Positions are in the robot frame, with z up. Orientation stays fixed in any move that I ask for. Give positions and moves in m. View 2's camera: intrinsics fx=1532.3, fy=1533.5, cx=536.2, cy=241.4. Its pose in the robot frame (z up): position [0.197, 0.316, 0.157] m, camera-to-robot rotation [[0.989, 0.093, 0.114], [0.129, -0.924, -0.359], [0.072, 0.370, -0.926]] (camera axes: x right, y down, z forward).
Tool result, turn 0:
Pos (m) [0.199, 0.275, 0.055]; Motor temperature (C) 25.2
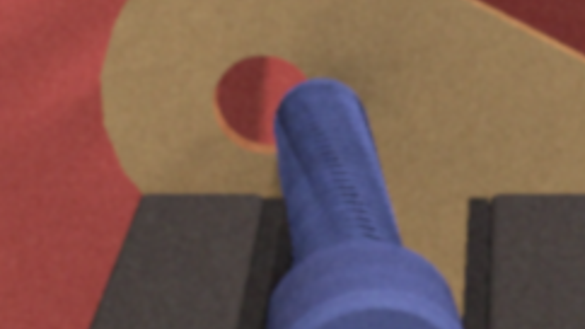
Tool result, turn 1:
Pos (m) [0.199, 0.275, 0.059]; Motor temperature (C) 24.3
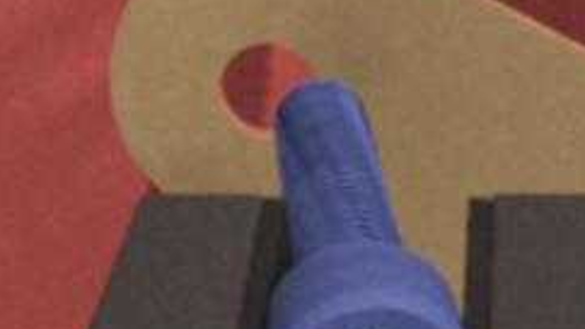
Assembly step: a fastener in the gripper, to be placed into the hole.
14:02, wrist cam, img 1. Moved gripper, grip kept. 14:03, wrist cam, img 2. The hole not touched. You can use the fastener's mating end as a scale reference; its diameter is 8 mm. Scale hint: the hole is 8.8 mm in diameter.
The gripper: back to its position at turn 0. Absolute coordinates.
[0.199, 0.275, 0.055]
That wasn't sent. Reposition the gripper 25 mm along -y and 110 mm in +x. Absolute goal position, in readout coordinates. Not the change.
[0.309, 0.250, 0.059]
